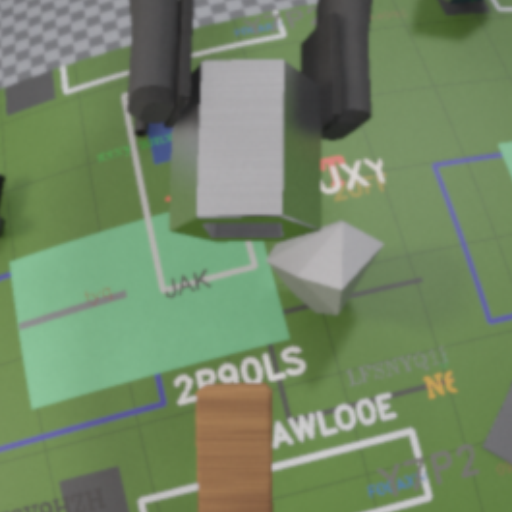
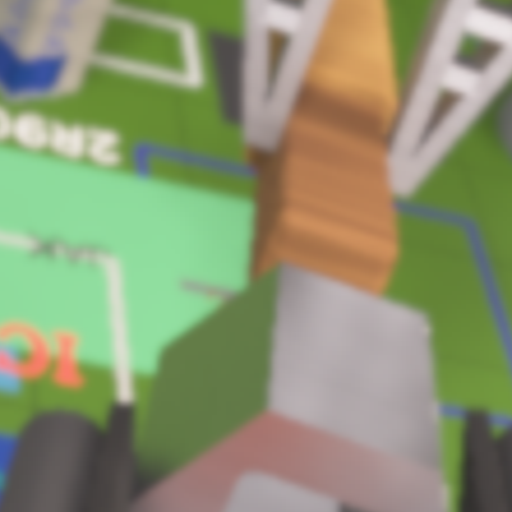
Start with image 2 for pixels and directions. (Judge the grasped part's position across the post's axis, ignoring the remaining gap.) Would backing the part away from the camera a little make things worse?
No
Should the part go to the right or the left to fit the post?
It should go to the right.
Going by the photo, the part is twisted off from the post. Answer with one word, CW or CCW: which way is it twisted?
CW
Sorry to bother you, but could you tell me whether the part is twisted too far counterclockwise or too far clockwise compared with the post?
Clockwise
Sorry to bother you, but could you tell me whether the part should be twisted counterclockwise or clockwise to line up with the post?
Counterclockwise
